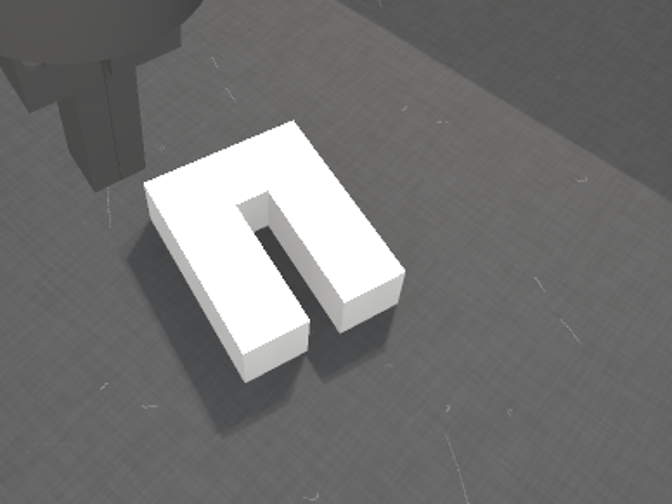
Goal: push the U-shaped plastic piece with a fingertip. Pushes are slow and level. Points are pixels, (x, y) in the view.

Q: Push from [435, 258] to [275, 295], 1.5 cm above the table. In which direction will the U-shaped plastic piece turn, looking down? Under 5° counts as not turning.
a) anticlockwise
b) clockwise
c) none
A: b
